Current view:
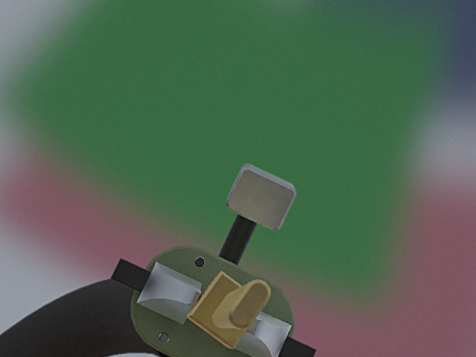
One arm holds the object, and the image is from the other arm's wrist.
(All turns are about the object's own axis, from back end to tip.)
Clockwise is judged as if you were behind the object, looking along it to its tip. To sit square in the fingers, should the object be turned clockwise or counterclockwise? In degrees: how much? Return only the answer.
Clockwise, 11°
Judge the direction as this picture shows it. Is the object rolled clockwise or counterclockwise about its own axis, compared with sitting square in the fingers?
Clockwise
